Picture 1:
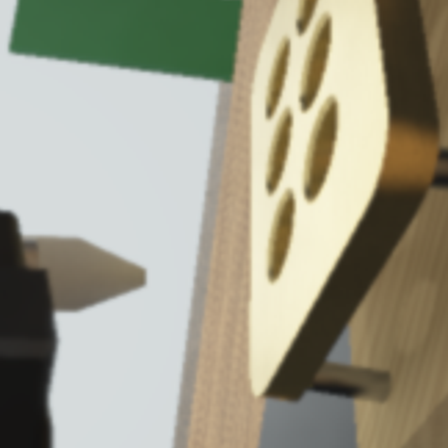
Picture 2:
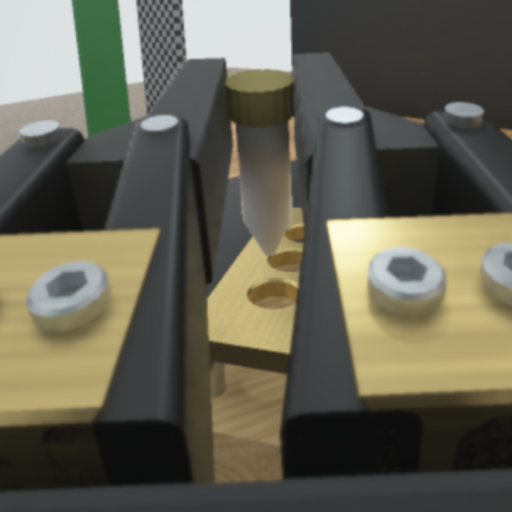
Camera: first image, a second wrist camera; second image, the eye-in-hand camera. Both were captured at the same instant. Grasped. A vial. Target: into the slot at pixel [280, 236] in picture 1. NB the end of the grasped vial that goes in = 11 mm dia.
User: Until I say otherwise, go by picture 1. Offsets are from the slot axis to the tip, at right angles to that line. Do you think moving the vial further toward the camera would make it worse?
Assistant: Yes

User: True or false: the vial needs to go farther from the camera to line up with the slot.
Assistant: True

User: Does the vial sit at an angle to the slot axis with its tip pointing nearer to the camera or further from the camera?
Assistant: Further

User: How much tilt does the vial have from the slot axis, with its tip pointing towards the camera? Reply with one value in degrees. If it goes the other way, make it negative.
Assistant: -9

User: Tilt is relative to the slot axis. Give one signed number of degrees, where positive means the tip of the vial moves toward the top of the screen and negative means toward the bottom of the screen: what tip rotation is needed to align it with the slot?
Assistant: -6
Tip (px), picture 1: (144, 277)
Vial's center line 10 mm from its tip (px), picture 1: (75, 274)
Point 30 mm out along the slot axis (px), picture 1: (85, 206)
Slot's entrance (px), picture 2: (274, 292)
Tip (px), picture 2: (269, 252)
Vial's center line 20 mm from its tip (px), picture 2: (265, 176)
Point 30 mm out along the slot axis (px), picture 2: (270, 187)
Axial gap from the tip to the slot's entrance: 20.4 mm
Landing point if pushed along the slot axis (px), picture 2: (273, 330)
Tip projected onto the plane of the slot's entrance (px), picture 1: (290, 300)

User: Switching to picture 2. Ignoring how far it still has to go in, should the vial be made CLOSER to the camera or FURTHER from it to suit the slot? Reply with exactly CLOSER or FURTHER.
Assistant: FURTHER

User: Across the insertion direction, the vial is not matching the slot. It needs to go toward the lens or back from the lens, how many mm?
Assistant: Back from the lens, 16.2 mm.
